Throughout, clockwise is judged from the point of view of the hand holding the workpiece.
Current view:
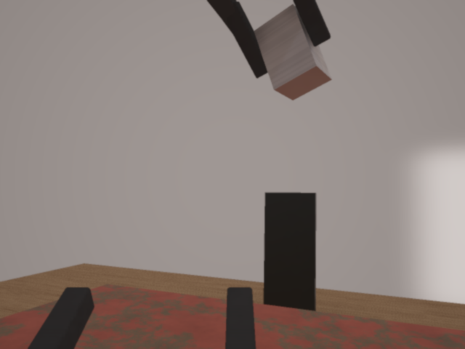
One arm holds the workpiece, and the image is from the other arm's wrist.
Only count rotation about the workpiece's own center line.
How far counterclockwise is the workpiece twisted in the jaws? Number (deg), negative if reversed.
-5
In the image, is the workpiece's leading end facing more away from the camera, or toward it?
Toward
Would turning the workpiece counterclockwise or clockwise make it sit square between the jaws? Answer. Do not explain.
Counterclockwise
